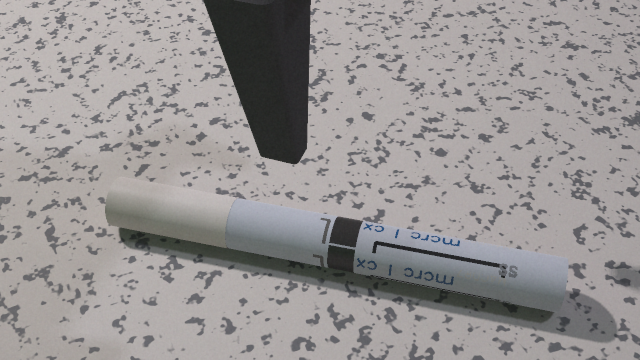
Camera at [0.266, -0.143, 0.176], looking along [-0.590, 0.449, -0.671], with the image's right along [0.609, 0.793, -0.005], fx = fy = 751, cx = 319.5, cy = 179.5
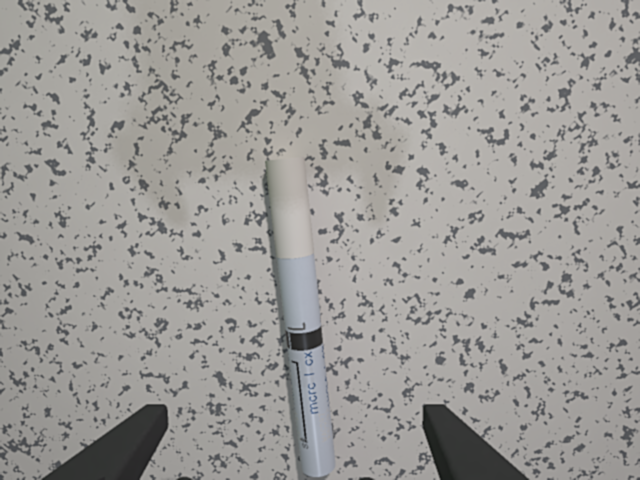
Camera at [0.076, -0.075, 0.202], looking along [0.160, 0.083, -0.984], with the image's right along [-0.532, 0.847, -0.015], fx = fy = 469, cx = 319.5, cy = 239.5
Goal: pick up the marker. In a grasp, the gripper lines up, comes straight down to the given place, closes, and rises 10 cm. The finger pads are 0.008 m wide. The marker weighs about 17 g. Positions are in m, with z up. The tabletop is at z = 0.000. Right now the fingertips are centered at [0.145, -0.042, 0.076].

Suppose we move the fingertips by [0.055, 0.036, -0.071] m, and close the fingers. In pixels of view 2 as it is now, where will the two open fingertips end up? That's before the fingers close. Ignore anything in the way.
[229, 461] and [389, 461]

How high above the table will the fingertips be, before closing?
0.005 m

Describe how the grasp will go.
It's held firmly, and lifts cleanly.

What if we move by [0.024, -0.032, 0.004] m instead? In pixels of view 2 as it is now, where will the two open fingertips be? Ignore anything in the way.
[27, 431] and [285, 431]

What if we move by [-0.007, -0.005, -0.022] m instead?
[186, 355] and [408, 355]

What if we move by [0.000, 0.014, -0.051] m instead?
[240, 364] and [426, 364]
